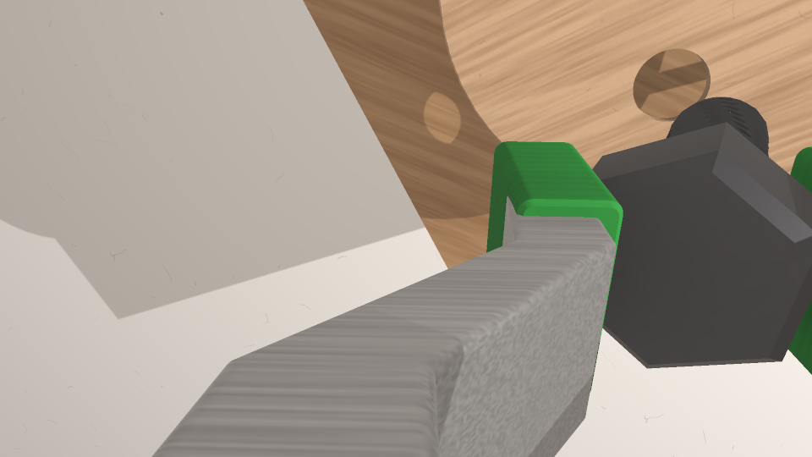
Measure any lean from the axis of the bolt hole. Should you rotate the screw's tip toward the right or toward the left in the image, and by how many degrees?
Toward the left, 20.1°
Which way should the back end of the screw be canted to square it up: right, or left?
It should be canted right.
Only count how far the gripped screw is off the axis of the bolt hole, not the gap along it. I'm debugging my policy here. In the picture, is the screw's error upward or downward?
Downward
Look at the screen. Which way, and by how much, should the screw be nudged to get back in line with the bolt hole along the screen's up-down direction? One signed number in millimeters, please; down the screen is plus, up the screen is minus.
-2.1 mm
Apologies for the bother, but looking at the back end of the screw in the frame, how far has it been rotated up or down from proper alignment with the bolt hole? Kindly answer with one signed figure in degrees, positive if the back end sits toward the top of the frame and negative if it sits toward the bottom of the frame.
-1.8°
